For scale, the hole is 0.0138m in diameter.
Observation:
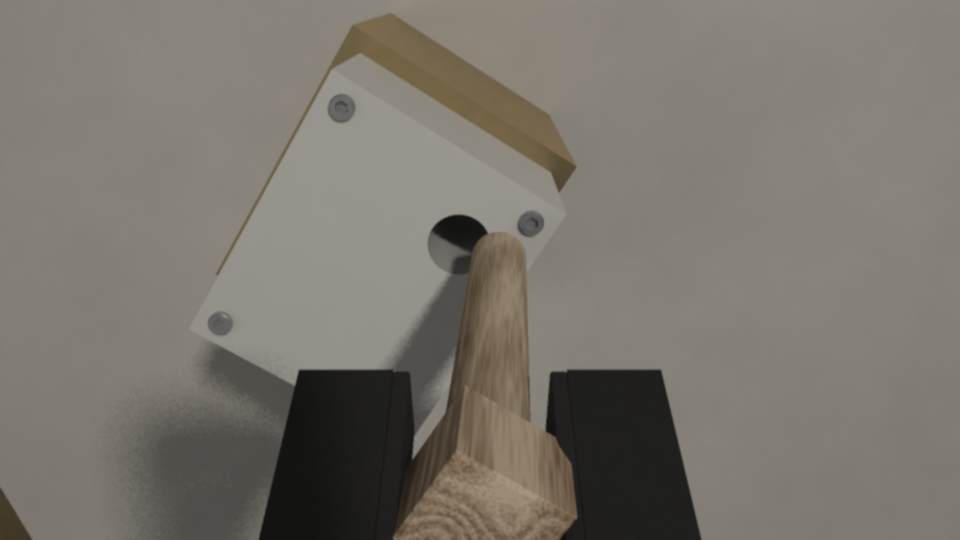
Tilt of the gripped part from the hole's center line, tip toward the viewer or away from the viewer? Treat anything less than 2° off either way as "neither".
neither

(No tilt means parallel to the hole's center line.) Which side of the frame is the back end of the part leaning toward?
Left

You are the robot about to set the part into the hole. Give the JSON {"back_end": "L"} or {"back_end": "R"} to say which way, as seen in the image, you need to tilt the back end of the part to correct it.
{"back_end": "R"}

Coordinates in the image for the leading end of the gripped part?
[499, 257]

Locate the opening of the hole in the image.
[459, 244]

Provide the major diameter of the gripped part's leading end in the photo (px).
54 px

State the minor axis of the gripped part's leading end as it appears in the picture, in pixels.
51 px

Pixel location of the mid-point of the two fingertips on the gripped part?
[479, 400]

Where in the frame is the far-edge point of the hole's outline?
[459, 274]

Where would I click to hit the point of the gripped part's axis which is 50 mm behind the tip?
[491, 366]

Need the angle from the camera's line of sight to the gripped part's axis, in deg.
19°

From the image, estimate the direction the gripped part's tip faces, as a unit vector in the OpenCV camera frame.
[0.05, -0.34, 0.94]

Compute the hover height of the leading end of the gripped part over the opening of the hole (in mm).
8.6 mm

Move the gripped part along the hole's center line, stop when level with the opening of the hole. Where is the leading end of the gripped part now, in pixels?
[498, 244]

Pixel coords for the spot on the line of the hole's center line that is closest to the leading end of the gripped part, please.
[458, 257]
